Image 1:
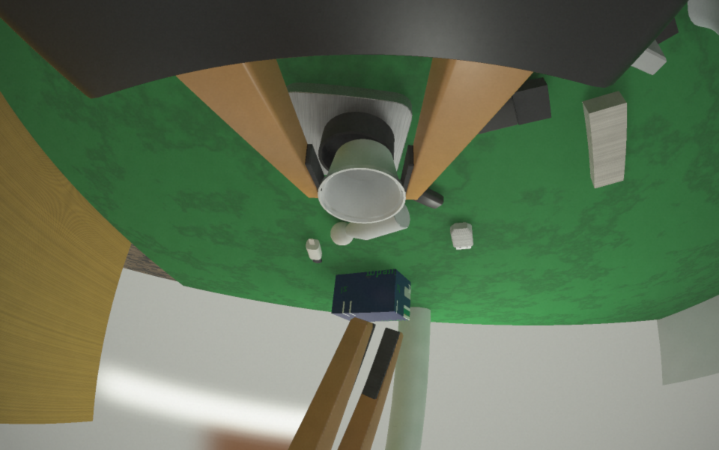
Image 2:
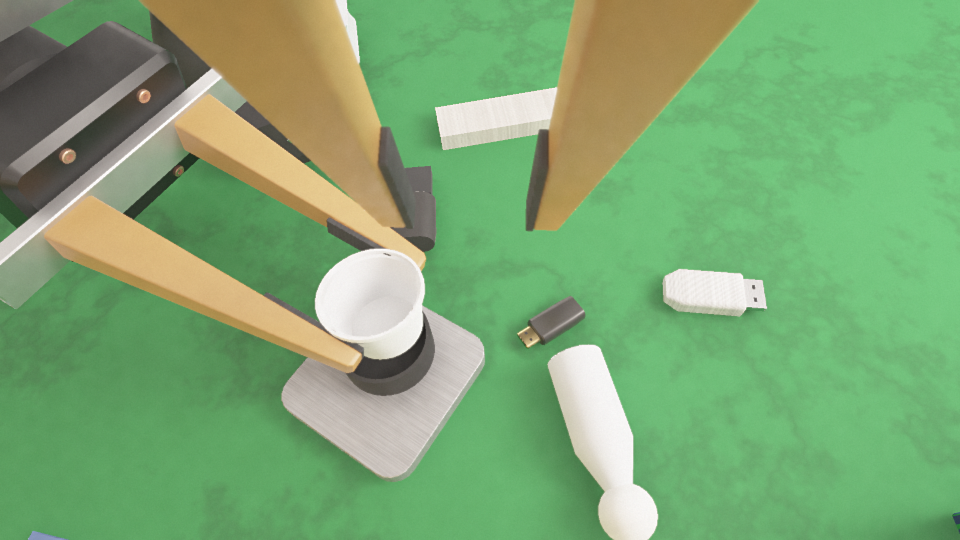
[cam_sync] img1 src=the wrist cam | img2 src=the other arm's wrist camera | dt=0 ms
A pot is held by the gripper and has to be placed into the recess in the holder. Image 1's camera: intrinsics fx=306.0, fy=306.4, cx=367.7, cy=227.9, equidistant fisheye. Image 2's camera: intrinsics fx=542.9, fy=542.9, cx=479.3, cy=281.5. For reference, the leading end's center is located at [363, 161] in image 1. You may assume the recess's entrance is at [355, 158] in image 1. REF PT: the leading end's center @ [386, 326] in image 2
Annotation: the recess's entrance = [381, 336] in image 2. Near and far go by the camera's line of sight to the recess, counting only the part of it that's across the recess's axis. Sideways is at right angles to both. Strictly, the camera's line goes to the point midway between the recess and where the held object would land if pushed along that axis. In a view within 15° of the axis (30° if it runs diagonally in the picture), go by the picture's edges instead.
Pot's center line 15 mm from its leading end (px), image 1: [362, 183]
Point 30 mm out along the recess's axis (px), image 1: [349, 208]
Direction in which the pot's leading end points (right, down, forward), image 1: [0.03, -0.84, 0.55]
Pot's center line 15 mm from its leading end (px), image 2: [376, 305]
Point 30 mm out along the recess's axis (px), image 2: [363, 300]
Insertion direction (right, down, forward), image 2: [0.06, 0.51, 0.86]
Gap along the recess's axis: 1.6 mm
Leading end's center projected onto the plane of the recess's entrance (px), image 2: [387, 328]
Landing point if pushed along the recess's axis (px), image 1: [364, 158]
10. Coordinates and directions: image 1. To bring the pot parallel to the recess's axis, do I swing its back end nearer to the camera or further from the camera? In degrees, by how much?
5 degrees further
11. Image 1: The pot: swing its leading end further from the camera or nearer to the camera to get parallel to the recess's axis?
Nearer
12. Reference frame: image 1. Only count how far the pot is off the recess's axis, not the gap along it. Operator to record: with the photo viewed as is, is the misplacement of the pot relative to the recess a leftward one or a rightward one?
Rightward
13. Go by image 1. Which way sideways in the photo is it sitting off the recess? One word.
right
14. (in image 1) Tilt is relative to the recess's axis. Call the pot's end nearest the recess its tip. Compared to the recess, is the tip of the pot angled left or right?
Left.
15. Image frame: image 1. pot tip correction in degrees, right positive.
2
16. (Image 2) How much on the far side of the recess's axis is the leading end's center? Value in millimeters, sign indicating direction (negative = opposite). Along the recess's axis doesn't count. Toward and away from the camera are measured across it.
2.6
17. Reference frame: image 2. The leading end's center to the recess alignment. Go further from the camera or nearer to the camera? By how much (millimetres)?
2.6 mm nearer
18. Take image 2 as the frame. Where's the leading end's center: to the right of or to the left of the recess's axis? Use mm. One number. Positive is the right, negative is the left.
3.4
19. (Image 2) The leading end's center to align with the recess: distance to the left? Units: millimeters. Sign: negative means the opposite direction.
3.4
